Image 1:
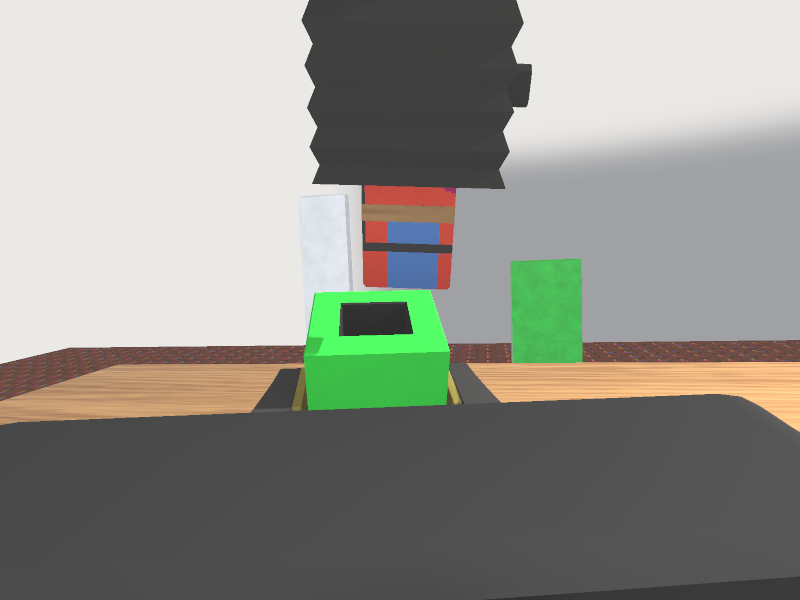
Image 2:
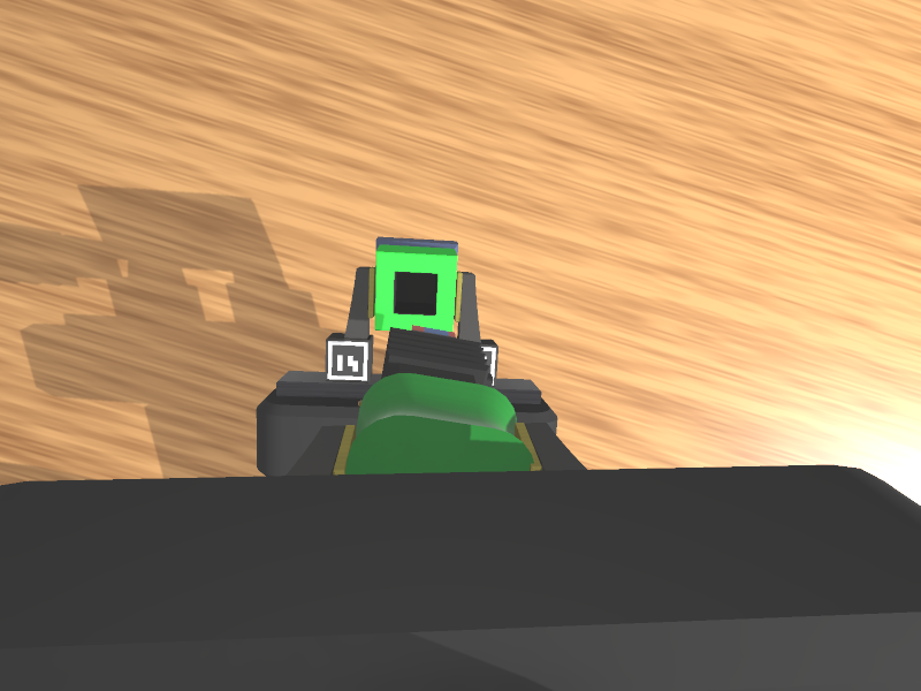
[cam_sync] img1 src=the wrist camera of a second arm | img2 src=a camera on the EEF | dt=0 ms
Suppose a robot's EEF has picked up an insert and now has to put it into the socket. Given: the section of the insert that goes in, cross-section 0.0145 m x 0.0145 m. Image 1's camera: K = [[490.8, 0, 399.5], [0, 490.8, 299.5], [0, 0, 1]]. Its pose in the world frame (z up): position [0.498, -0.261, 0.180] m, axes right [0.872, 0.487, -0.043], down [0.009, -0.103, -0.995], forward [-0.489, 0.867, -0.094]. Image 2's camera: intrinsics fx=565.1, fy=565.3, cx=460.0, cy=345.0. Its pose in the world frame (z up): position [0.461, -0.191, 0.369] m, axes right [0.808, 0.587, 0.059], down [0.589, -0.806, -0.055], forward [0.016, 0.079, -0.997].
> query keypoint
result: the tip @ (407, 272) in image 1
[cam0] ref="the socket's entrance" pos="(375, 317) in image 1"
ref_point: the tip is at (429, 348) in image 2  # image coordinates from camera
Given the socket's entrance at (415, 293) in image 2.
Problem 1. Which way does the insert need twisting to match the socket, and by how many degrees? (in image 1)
Counterclockwise, 8°
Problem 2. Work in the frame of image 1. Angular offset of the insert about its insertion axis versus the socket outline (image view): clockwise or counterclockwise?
clockwise
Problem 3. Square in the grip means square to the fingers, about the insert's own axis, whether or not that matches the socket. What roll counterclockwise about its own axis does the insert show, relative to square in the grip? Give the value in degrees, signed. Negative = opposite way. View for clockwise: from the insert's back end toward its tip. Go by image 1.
-10
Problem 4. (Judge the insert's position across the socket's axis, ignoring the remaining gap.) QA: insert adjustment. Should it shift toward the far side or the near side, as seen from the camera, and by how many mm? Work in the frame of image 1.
Far side, 14 mm
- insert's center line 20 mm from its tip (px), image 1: (410, 158)
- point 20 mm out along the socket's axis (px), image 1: (374, 230)
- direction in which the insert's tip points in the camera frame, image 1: [-0.01, 0.90, 0.44]
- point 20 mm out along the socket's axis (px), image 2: (414, 307)
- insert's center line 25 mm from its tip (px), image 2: (430, 374)
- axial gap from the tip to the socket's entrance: 17 mm
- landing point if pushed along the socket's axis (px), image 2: (428, 334)
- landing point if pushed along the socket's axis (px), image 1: (406, 352)
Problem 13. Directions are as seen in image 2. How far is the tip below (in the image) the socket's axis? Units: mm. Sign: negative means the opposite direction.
15
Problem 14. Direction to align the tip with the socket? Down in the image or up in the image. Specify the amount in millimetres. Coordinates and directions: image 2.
15 mm up
